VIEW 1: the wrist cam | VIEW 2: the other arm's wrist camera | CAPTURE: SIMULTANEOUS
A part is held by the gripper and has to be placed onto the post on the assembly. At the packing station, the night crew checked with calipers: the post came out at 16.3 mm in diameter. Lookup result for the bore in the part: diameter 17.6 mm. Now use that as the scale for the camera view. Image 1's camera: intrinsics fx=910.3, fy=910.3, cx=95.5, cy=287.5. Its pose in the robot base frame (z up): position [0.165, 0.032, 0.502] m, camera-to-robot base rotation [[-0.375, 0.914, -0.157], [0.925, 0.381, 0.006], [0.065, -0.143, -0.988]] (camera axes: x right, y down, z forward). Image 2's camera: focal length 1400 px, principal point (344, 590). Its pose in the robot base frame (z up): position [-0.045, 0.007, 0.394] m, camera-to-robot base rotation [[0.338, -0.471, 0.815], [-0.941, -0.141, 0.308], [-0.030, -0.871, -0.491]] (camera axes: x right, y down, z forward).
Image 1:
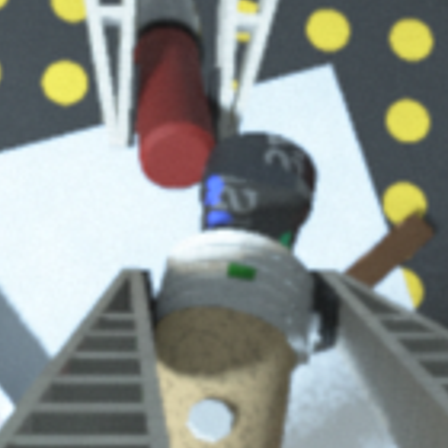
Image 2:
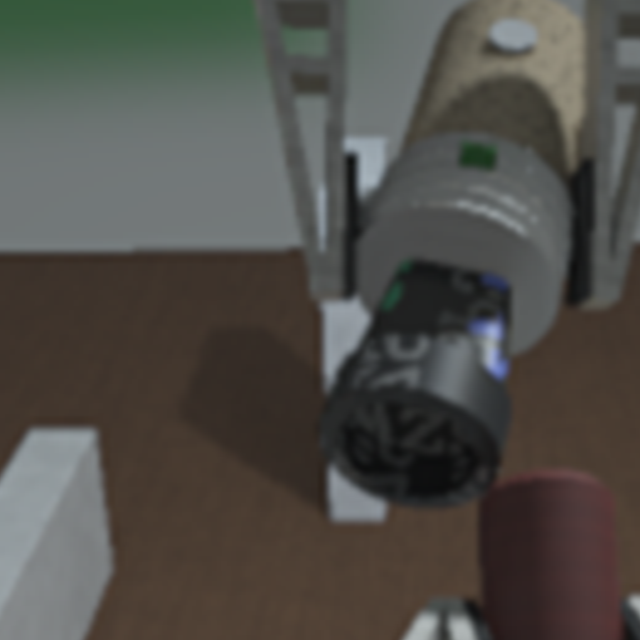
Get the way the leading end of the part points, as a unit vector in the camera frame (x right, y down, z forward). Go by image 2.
[-0.23, 0.81, -0.54]
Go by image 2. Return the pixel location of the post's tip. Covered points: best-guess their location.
(544, 490)
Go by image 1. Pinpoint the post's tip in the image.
(178, 161)
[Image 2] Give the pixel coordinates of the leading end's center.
(407, 452)
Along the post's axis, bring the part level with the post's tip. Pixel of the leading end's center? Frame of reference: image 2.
(408, 486)
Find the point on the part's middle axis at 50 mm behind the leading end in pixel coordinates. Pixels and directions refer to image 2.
(483, 180)
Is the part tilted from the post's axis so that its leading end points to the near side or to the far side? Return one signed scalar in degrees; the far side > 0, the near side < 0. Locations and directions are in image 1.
-11
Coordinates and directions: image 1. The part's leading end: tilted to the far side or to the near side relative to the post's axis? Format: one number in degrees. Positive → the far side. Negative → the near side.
-11
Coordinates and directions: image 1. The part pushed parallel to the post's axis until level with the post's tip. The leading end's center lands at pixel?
(258, 160)
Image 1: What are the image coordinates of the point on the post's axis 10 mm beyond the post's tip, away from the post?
(181, 187)
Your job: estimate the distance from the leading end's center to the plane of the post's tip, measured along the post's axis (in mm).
4.5 mm
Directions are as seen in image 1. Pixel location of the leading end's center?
(261, 172)
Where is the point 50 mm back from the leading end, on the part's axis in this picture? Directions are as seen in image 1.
(217, 379)
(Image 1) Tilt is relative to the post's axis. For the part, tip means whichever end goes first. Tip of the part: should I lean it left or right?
Left.
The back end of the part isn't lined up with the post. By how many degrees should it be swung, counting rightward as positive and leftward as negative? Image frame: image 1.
+18°
